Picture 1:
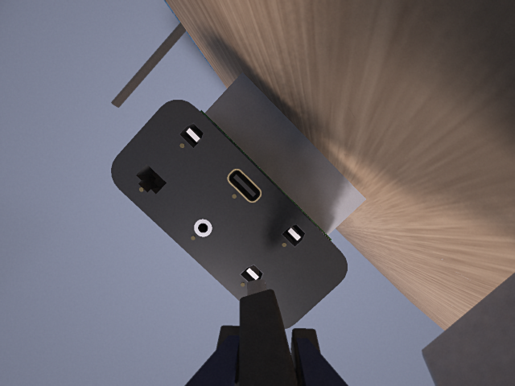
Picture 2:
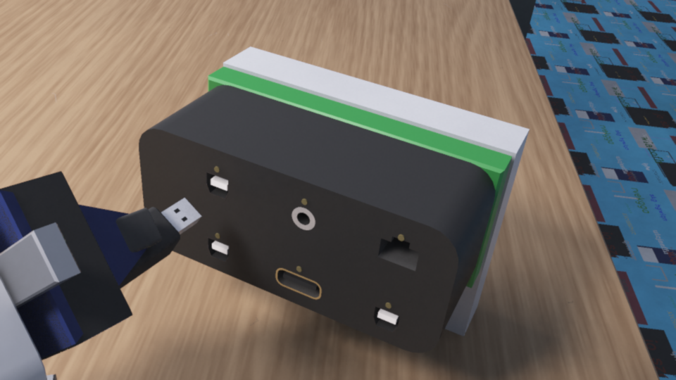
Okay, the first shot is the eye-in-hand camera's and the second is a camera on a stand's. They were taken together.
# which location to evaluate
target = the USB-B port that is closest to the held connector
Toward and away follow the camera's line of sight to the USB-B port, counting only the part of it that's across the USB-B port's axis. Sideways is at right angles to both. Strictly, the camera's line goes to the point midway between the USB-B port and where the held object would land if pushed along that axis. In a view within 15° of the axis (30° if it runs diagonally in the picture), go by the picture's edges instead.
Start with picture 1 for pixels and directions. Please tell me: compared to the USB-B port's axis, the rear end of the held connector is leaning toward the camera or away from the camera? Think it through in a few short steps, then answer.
If it were straight, the held connector would be seen about 29° from end-on
It's seen about 34° from end-on
Its rear end leans 34 - 29 = 5° away from the camera, so its tip points toward the camera
=> Away

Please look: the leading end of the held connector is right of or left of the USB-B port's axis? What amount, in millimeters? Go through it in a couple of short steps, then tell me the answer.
Tip at (257, 287), USB-B port at (252, 274)
Gap along the axis ≈ 13.7 mm
Pushed straight in, it lands at (258, 272)
Its miss has a component of 5.6 px right
Scale that way ≈ 2.1 px/mm
Offset = 5.6 / 2.1 = 2.7 mm
=> Right, 2.7 mm

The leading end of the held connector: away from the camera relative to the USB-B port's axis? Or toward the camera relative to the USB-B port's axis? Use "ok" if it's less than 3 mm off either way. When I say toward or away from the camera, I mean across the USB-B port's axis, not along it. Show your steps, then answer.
Picture 1: tip at (257, 287), USB-B port at (252, 274)
Picture 2: tip at (189, 212), USB-B port at (217, 186)
Let g be the gap along the axis, d the offset away from picture 1's camera, and s the offset to the right in picture 1
s ≈ 2.6 mm
In picture 1 it looks 4.9 mm out along the axis: 0.44 g + 0.9 d - 0.02 s = 4.9
In picture 2 it looks 12.1 mm out along the axis: 0.74 g - 0.1 d + 0.67 s = 12.1
Solving: g = 13.8 mm, d = -1.3 mm
=> ok

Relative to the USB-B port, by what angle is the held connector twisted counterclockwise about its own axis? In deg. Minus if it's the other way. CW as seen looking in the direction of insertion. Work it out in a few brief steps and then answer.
Across its tip, its midline runs from (249, 290) to (266, 285)
Matched to the USB-B port, that would run from (251, 293) to (264, 281)
So it's rolled about 29° clockwise
=> -29

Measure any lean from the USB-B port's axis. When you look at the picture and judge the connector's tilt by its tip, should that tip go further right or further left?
The tip should go further right.

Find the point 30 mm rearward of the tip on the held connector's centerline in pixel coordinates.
(265, 349)

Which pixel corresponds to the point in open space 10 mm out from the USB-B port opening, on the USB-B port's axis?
(251, 285)

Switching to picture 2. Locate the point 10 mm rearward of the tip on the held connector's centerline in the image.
(166, 227)

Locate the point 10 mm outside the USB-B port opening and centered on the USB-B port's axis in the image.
(199, 200)

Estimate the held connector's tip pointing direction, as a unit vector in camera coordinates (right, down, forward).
[0.55, -0.44, 0.71]

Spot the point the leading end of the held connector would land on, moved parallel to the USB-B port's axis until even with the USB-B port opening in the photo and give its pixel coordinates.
(214, 191)

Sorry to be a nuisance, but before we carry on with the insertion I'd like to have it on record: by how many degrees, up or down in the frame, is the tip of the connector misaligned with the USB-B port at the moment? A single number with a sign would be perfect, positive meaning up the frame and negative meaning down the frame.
-5°

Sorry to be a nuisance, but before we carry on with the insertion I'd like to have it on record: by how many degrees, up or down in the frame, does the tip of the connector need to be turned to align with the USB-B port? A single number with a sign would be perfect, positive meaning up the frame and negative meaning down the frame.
+5°

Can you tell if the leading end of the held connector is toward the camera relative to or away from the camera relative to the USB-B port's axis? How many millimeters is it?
Away, 2.8 mm
